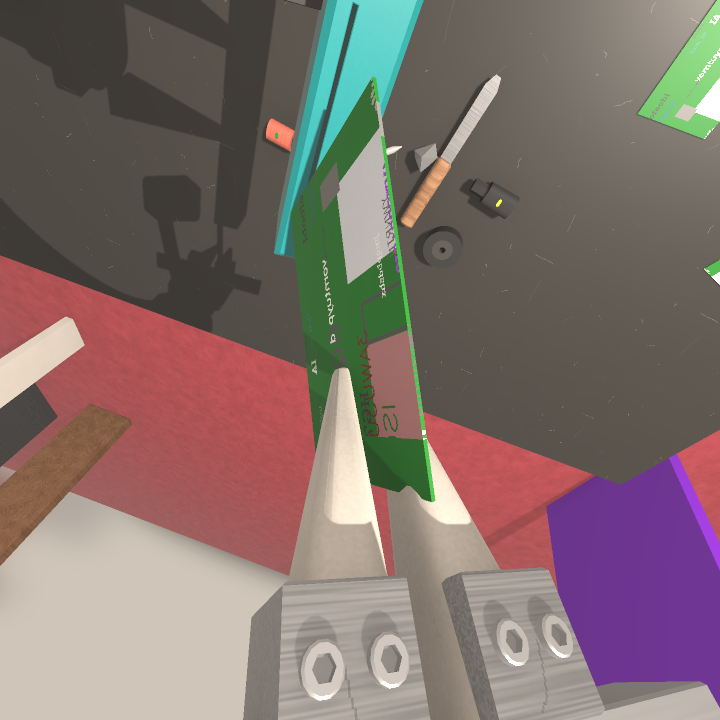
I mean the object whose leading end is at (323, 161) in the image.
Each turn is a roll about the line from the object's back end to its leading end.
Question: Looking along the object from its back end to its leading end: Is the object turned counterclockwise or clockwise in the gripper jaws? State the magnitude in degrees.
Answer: 9° clockwise
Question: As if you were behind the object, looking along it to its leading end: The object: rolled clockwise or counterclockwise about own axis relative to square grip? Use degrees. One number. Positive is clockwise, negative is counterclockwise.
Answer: +9
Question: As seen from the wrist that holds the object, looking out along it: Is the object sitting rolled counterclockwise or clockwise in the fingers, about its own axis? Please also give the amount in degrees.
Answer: 9° clockwise
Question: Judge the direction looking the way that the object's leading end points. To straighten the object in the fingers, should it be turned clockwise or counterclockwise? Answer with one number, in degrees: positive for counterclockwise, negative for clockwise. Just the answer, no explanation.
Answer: +9
